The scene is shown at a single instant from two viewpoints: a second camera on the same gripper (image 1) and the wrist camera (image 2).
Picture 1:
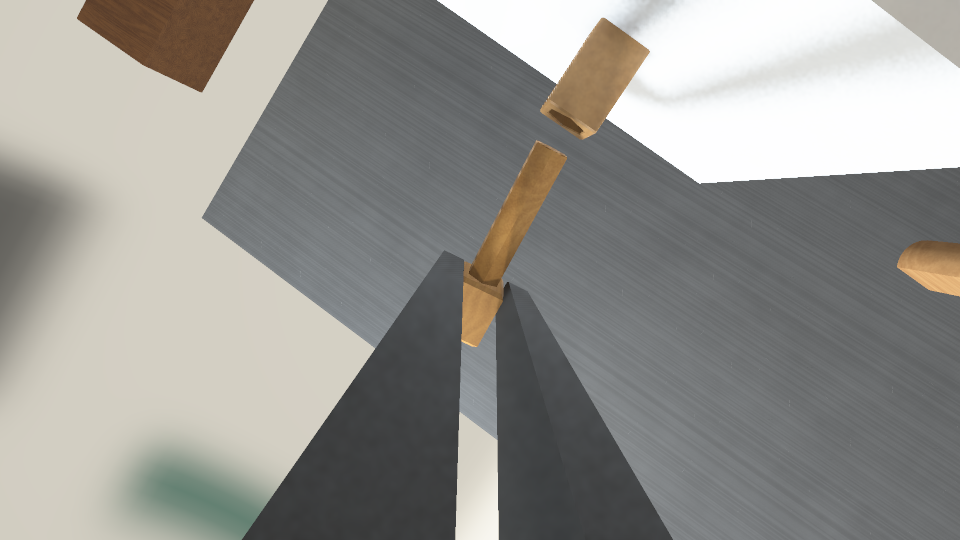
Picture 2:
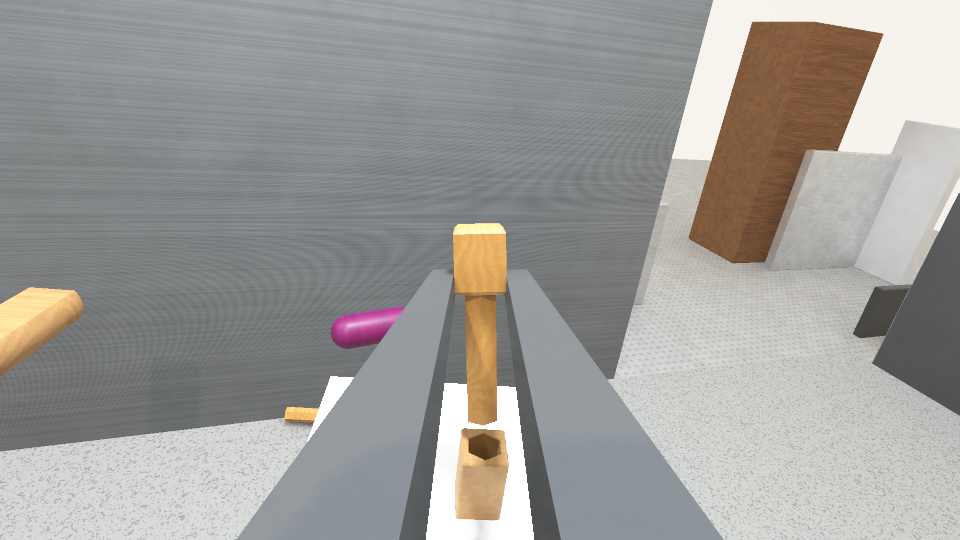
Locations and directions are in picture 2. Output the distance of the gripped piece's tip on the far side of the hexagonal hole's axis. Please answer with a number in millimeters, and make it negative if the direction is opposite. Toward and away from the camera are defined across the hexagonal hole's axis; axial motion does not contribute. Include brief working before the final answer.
Picture 2: tip at [482, 417], hexagonal hole at [484, 445]
Picture 1: tip at [551, 148], hexagonal hole at [565, 122]
Let g be the gap along the axis, d the offset away from picture 2's camera, and s the offset to the right in picture 2
s ≈ -1.6 mm
In picture 2 it looks 6.7 mm out along the axis: 0.73 g + 0.68 d + 0.01 s = 6.7
In picture 1 it looks 6.3 mm out along the axis: 0.98 g + 0.21 d - 0.05 s = 6.3
Solving: g = 5.5 mm, d = 4.0 mm
Answer: 4.0
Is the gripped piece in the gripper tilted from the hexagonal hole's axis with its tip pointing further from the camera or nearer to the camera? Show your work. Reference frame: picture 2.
If it were straight, the gripped piece would be seen about 50° from end-on
It's seen about 62° from end-on
Its tail end leans 62 - 50 = 12° further from the camera, so its tip points nearer to the camera
Answer: Nearer
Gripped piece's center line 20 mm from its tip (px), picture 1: [510, 225]
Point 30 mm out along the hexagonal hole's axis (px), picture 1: [488, 239]
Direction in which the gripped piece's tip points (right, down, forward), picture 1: [0.44, -0.84, -0.33]
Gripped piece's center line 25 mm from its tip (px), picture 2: [480, 327]
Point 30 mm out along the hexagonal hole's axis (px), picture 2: [498, 348]
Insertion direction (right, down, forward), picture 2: [-0.11, 0.91, 0.41]
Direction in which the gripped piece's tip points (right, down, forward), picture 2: [0.02, 0.98, 0.21]
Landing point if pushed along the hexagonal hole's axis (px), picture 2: [480, 434]
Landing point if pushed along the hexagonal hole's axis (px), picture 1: [565, 127]
